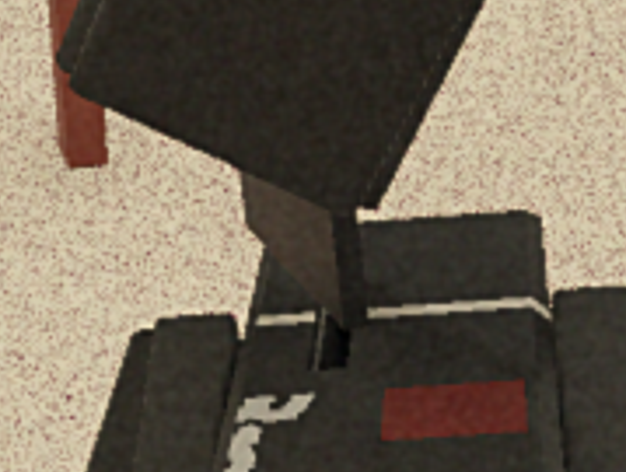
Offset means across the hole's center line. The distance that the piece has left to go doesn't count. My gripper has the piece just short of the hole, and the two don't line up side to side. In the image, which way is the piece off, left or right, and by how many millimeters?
Left, 2.3 mm
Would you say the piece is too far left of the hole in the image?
Yes
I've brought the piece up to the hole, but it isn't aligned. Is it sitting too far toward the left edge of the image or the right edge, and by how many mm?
The left edge, 2.3 mm
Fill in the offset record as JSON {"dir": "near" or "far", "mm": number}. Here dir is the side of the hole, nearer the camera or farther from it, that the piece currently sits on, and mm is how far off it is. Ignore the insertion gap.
{"dir": "near", "mm": 1.6}
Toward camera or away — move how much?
1.6 mm away from the camera.
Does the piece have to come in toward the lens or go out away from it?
out
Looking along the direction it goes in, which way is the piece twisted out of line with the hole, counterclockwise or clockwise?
It's twisted 23.9° counterclockwise out of line.
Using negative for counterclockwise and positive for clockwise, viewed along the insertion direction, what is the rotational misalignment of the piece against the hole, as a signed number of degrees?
-23.9°
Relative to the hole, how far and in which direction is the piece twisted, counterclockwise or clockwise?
It's twisted 23.9° counterclockwise.
